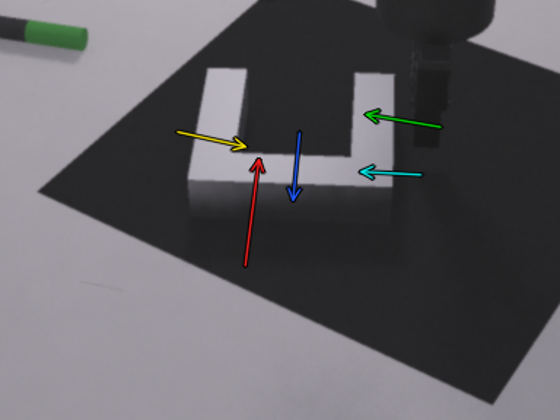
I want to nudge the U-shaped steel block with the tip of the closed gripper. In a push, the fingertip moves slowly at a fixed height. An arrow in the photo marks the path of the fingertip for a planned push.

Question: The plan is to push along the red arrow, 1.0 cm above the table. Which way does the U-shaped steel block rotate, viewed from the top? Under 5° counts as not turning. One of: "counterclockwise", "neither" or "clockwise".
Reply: clockwise
